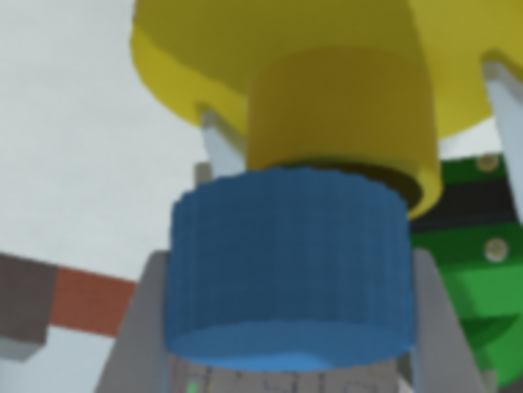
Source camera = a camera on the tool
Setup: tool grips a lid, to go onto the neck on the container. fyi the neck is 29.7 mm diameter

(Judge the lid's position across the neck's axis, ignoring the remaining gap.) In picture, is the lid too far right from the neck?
No
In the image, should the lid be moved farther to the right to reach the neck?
Yes
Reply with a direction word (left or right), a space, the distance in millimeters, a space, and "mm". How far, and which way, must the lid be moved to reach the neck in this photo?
right 8.1 mm
